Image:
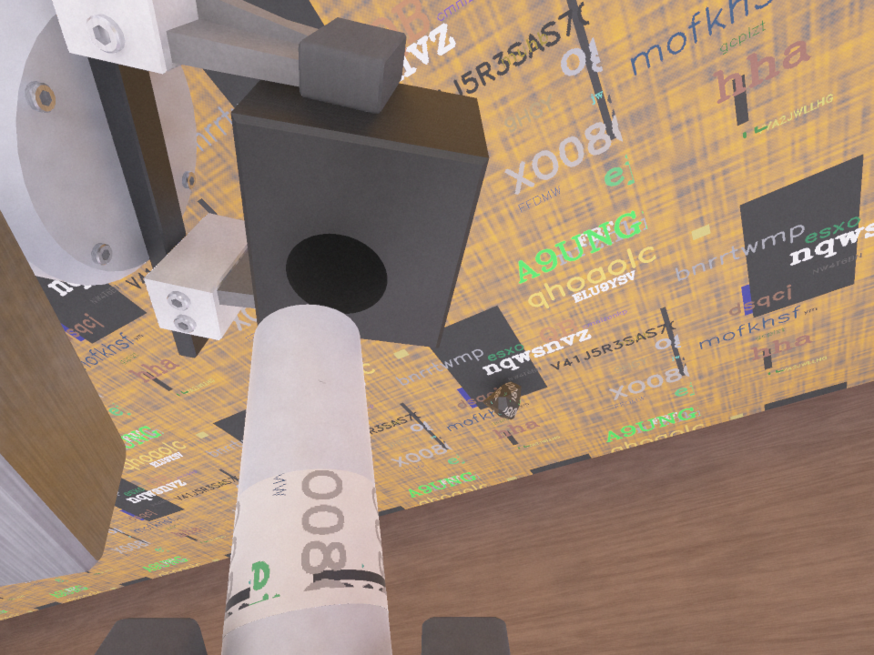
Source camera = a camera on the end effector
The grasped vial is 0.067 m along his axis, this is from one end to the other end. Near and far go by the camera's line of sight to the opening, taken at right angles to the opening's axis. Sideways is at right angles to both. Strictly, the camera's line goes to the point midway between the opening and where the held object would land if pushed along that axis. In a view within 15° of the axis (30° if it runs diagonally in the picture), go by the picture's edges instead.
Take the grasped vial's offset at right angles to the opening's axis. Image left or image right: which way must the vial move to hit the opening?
Image right
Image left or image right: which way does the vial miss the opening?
Image left
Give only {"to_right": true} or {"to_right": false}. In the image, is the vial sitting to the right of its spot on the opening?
{"to_right": false}
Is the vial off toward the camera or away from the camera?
away from the camera
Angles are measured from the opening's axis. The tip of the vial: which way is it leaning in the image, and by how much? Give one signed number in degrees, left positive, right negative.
11°
